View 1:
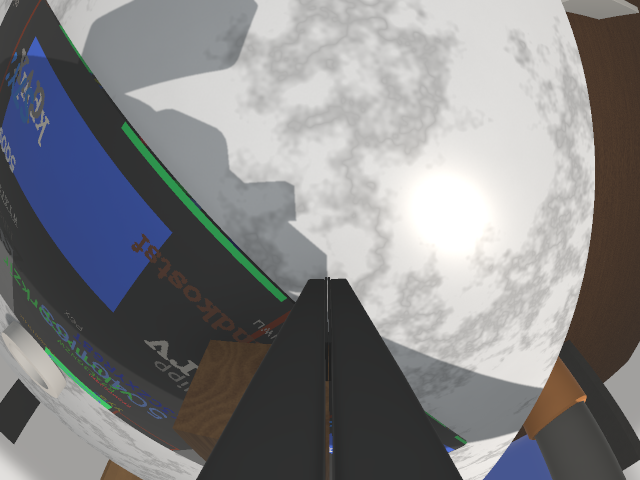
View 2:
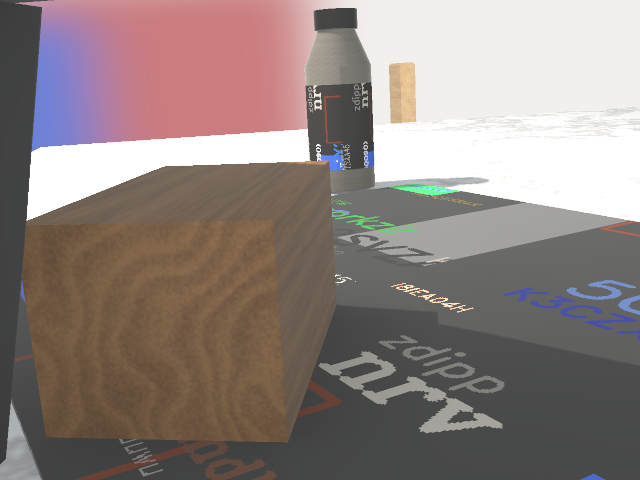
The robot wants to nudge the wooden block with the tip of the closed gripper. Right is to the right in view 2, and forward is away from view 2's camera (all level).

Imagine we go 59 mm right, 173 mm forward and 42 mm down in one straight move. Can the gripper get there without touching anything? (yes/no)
no
